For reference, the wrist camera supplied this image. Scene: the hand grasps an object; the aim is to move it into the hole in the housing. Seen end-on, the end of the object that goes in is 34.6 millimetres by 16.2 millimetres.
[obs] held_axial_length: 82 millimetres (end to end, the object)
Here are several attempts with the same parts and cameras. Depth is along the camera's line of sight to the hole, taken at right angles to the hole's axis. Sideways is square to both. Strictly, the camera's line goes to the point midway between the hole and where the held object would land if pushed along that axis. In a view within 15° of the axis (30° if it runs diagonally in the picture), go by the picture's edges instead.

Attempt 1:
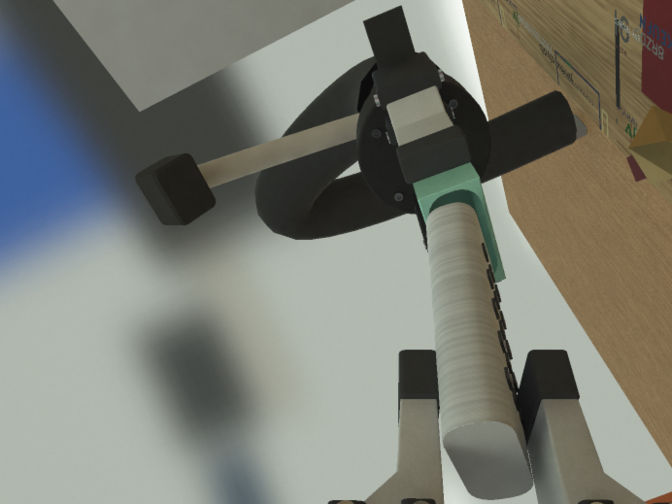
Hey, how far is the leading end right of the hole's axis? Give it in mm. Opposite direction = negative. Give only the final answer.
-1.9

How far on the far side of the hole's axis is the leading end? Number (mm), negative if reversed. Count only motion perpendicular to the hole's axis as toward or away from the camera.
-1.6

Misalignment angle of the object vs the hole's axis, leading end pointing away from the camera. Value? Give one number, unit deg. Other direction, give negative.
-10

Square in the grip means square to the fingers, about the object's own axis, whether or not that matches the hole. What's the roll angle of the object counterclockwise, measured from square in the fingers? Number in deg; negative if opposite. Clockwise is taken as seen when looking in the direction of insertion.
+20

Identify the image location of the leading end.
[460, 246]

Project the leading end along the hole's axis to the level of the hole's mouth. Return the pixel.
[457, 239]

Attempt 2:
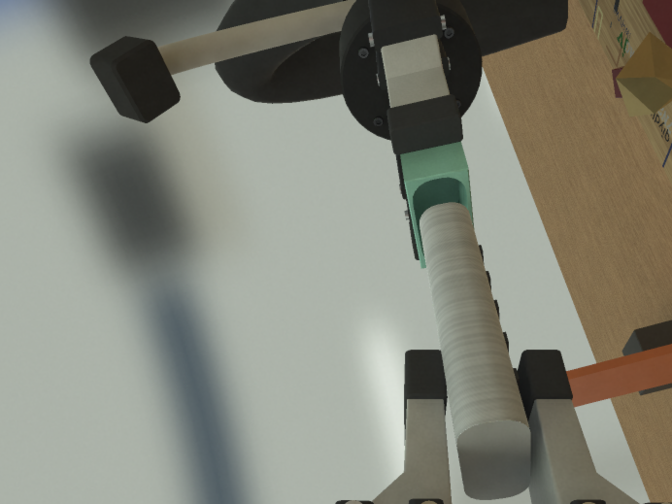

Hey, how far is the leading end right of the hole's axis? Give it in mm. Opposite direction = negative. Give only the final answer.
0.0

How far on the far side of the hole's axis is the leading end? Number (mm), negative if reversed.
-0.1

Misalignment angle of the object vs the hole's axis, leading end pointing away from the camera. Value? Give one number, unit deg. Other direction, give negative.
+3

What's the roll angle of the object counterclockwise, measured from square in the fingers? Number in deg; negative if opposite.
+10

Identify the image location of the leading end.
[448, 247]

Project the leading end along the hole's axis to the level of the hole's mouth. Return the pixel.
[442, 222]

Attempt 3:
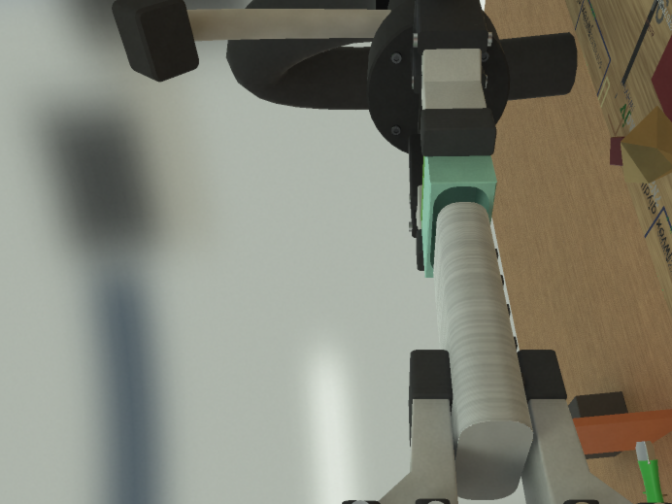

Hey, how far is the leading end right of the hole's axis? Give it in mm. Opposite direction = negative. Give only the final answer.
-0.2

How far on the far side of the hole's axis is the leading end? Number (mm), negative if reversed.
+0.8

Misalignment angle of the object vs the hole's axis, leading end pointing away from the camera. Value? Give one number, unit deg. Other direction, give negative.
0

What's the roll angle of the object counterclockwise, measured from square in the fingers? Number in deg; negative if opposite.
0

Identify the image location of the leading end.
[459, 247]

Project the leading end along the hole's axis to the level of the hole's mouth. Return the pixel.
[458, 235]

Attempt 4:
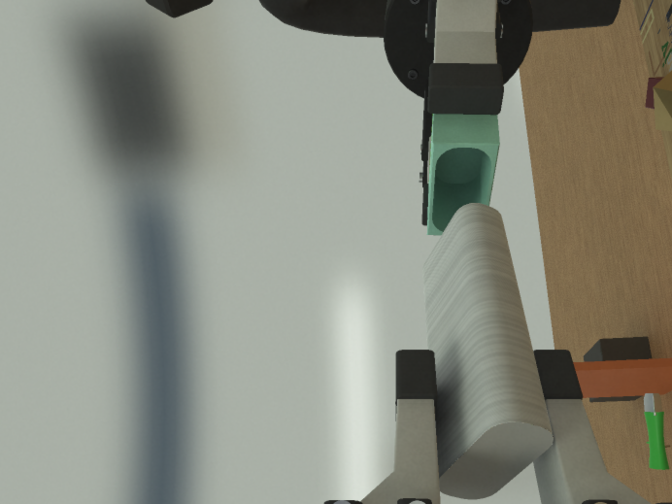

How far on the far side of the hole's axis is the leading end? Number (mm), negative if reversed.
+7.3

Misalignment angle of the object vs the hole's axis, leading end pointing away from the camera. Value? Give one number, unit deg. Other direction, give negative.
+6

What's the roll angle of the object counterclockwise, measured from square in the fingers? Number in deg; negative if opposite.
-24

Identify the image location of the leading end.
[460, 246]

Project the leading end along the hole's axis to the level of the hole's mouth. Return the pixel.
[460, 210]

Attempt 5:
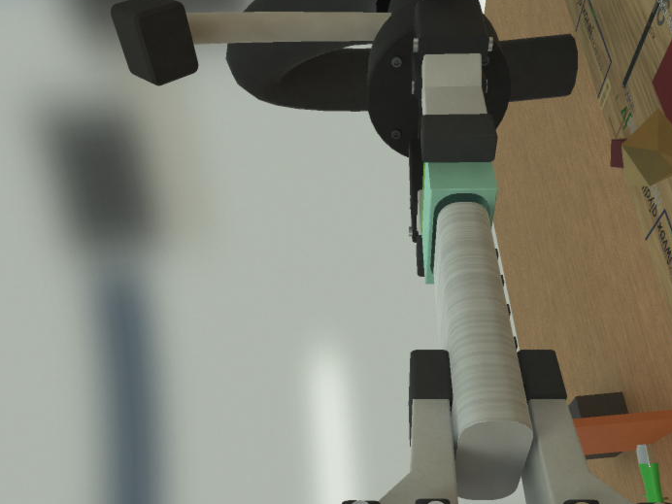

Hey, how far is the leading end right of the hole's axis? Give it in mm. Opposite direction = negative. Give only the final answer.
0.0

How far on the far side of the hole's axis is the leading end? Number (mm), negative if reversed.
0.0

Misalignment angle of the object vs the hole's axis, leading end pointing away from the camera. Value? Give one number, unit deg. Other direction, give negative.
0

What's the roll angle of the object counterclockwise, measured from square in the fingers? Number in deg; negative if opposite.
0

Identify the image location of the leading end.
[459, 246]

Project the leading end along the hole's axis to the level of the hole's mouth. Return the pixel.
[458, 240]

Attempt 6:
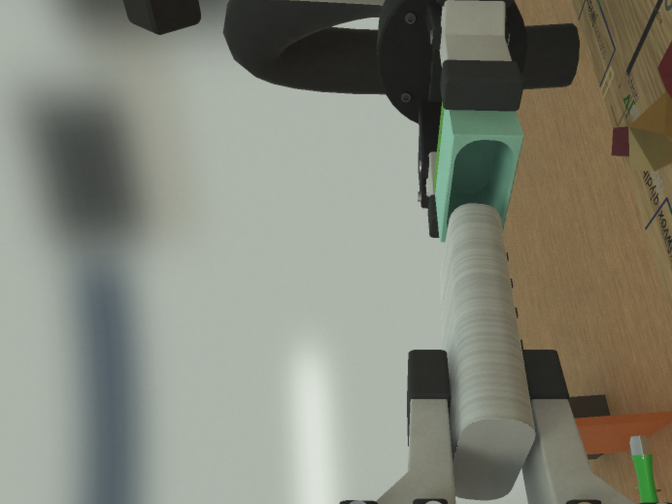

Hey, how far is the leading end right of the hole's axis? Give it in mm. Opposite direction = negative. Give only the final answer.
-6.1

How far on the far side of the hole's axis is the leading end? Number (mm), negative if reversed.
+15.8

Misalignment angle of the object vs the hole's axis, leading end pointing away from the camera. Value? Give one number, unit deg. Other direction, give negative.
+1

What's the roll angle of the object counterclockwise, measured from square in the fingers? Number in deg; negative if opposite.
-5

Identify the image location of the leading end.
[468, 248]

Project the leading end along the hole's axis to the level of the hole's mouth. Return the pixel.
[466, 236]

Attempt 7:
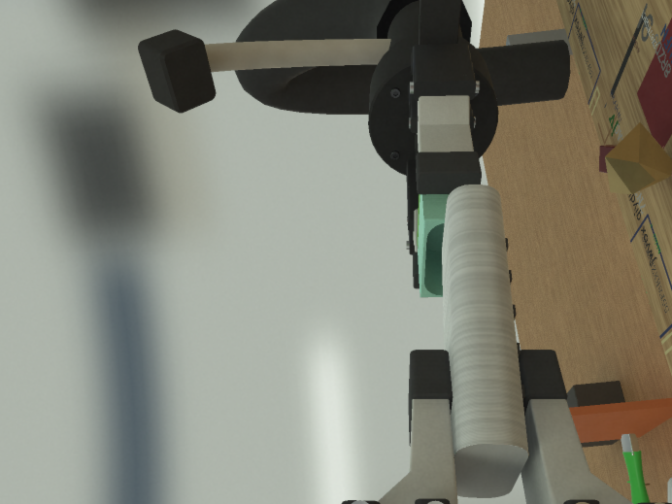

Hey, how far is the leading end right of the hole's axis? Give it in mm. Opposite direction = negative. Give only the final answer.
+8.6

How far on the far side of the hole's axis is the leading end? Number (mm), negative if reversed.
-32.1

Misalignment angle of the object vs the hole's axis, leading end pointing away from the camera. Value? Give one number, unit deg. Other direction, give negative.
-7

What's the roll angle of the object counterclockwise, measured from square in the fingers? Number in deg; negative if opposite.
0

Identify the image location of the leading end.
[469, 227]

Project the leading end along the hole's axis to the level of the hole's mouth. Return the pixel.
[463, 187]

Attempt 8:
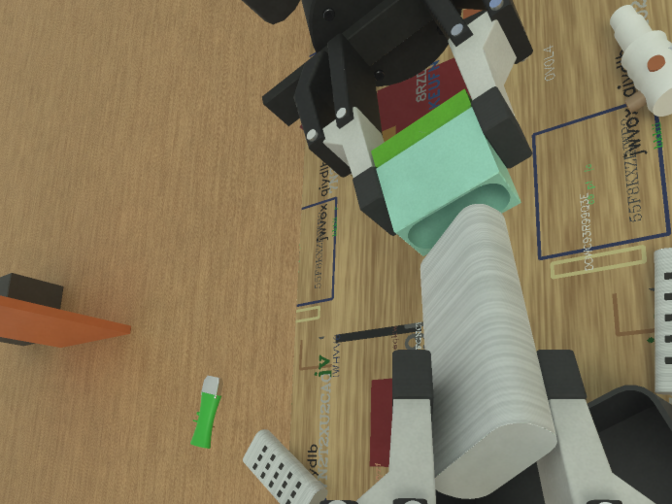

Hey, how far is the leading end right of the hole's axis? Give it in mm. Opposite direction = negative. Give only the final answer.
-2.2

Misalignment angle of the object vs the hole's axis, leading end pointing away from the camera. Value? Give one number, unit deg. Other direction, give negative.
+19

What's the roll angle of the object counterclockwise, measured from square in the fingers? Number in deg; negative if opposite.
-29

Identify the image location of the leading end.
[461, 246]

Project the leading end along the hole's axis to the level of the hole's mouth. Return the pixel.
[451, 219]
